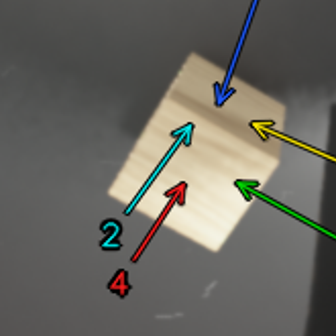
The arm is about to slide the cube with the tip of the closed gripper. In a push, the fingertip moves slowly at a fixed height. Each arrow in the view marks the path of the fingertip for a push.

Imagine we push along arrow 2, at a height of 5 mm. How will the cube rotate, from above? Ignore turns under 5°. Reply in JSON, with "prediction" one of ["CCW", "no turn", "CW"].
{"prediction": "CW"}

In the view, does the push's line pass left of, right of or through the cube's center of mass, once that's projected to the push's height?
Left of it

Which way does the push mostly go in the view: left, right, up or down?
up

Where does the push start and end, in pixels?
From (126, 212) to (190, 125)
